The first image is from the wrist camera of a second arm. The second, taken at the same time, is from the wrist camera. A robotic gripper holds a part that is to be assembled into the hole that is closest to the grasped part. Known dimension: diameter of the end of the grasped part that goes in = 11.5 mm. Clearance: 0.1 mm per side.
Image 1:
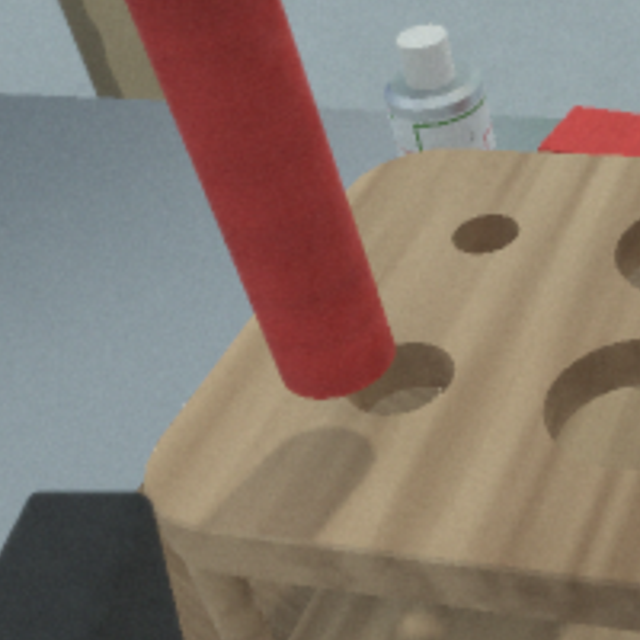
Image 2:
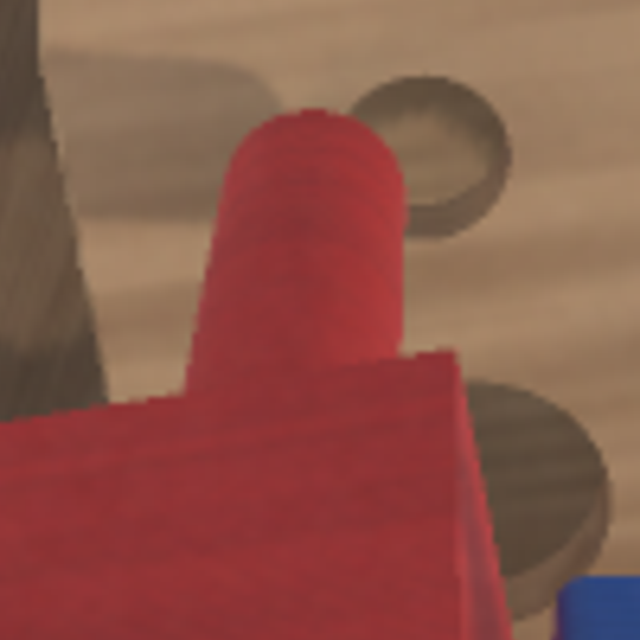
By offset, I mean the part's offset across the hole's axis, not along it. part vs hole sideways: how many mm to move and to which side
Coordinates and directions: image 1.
5.3 mm, right
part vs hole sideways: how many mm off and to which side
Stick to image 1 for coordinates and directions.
5.3 mm, left
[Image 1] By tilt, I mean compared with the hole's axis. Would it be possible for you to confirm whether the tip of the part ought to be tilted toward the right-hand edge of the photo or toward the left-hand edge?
It ought to be tilted toward the left-hand edge.
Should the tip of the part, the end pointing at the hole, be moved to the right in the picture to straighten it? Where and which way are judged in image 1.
No
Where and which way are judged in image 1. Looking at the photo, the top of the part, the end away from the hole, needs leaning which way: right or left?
right
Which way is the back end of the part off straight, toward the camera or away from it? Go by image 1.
Toward the camera, by 2°.
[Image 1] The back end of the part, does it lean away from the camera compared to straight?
No
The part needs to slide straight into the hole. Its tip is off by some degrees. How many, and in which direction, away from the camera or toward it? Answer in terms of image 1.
2 degrees, away from the camera.
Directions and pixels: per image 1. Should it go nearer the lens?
No
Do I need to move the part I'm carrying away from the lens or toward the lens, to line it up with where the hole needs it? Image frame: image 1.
I need to move it away from the lens.
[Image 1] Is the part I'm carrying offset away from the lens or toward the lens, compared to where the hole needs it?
It's offset toward the lens.
